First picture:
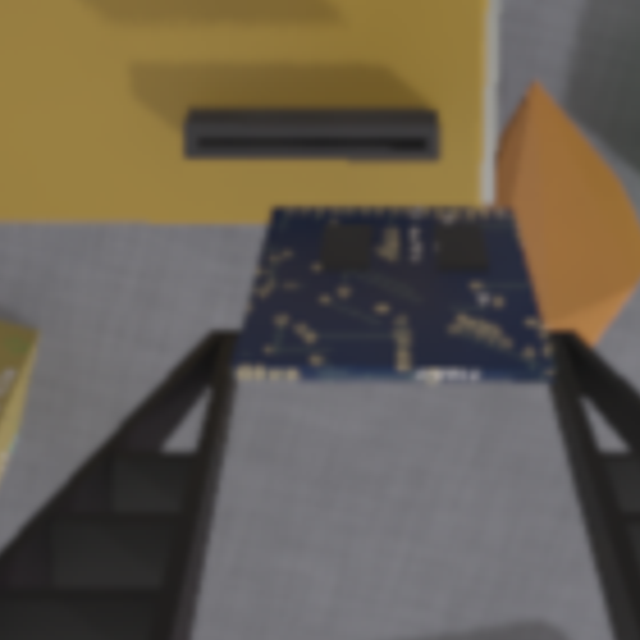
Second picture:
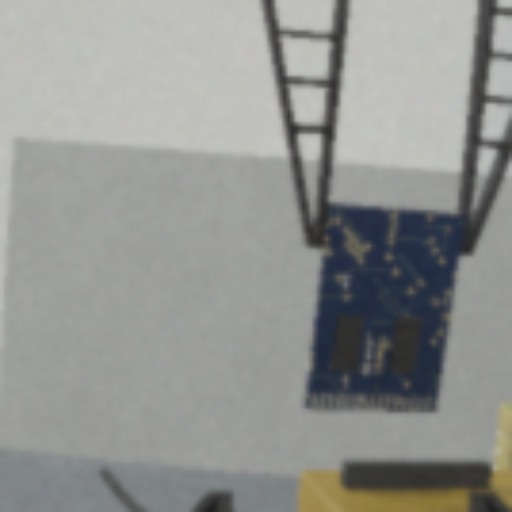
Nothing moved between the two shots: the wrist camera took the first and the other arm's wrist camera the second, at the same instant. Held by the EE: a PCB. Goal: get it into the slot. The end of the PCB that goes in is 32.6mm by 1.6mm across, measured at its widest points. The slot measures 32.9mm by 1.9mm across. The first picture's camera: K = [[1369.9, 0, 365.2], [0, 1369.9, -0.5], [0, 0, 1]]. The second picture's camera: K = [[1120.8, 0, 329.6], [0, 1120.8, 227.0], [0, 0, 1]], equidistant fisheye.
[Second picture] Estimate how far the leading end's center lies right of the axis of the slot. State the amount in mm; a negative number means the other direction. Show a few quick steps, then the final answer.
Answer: Leading end at (370, 410), slot at (418, 462)
Gap along the axis ≈ 11.6 mm
Pushed straight in, it lands at (366, 457)
Its miss has a component of 52.4 px left
Scale that way ≈ 4.22 px/mm
Offset = 52.4 / 4.22 = 12.4 mm
Final answer: -12.4
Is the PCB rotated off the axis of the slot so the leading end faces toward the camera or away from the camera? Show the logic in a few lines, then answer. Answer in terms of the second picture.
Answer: If it were straight, the PCB would be seen about 79° from end-on
It's seen about 71° from end-on
Its back end leans 79 - 71 = 8° toward the camera, so its leading end points away from the camera
Final answer: Away
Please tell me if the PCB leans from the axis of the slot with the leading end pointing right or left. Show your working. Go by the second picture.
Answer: Leading end at (370, 410)
30 mm back along its center line: (387, 287)
If it were straight, that would be at (381, 284)
The difference has a component of 6.6 px right
At about 4.32 px/mm, that's 6.6 / 4.32 = 1.5 mm
Its back end leans asin(1.5 / 30) = 3° that way, so its leading end points left
Final answer: Left
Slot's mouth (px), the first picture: (311, 143)
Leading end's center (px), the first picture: (392, 211)
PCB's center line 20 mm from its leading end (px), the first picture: (392, 267)
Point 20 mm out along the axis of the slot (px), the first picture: (303, 208)
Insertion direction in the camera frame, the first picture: [0.02, -0.32, 0.95]
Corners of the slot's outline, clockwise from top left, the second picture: (351, 461), (480, 461), (484, 463), (353, 463)
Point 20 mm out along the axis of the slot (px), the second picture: (426, 380)
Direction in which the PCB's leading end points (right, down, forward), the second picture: [-0.12, 0.98, 0.17]
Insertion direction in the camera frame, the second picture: [-0.08, 1.00, 0.04]
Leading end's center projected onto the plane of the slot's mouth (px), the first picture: (392, 173)
